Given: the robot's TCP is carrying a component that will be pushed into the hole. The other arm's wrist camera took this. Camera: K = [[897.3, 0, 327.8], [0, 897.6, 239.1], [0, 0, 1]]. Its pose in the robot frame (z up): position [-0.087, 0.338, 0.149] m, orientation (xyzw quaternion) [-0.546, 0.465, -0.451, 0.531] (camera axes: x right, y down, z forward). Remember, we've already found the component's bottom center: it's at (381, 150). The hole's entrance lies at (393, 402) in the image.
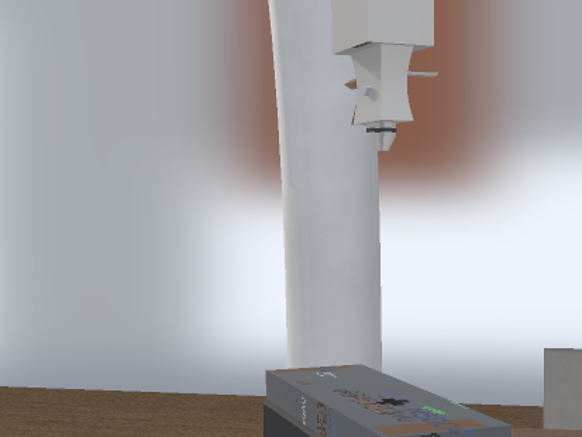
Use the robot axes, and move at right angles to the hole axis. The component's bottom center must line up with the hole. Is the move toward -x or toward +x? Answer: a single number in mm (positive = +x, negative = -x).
-1.9

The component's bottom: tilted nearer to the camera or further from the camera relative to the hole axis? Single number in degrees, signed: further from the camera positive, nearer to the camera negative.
2

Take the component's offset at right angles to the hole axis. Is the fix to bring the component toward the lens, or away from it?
Toward the lens, 2.1 mm.

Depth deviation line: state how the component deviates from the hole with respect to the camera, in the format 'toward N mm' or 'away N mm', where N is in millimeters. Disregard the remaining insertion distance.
away 2.1 mm

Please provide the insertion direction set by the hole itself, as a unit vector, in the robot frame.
[0.00, 0.00, -1.00]

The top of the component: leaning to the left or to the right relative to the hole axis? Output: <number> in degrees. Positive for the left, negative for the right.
0

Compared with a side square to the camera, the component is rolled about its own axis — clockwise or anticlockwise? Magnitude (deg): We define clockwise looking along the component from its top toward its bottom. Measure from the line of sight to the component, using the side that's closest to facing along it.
26° anticlockwise

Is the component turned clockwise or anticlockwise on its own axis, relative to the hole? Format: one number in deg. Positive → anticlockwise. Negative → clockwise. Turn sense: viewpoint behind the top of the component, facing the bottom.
3
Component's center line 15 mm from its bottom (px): (381, 67)
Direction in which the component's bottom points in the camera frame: [0.01, 1.00, 0.06]
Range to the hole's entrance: 16.5 cm
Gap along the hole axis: 45.3 mm
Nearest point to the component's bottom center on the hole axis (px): (393, 149)
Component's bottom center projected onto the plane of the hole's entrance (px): (381, 399)
